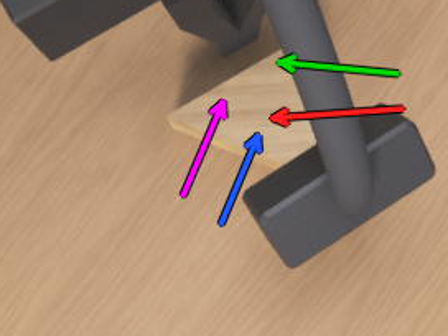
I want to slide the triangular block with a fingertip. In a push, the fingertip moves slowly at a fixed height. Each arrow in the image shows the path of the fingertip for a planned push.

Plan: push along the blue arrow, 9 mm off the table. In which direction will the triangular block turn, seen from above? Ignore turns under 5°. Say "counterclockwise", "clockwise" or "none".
none
